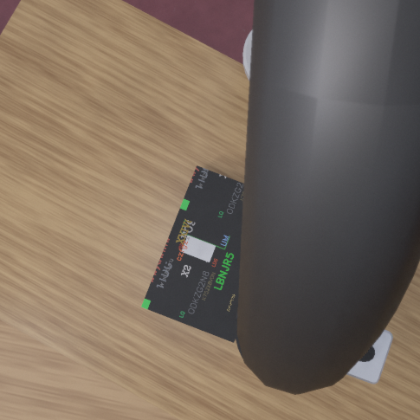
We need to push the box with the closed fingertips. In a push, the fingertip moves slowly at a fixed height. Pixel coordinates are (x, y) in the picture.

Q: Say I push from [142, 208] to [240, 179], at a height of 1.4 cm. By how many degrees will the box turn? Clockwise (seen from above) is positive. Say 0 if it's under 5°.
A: 27
